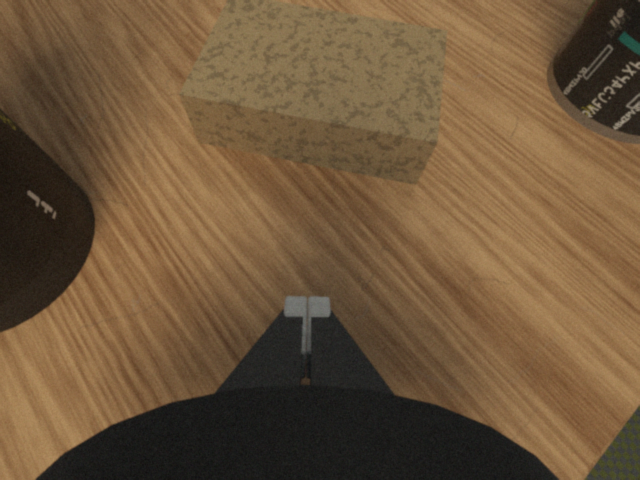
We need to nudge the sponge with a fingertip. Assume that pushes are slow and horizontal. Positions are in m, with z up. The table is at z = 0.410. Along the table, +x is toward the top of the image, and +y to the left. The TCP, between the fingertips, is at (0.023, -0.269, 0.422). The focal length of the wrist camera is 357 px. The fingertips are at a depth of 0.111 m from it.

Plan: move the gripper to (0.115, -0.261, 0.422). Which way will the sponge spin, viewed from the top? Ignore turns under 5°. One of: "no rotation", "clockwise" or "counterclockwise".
clockwise
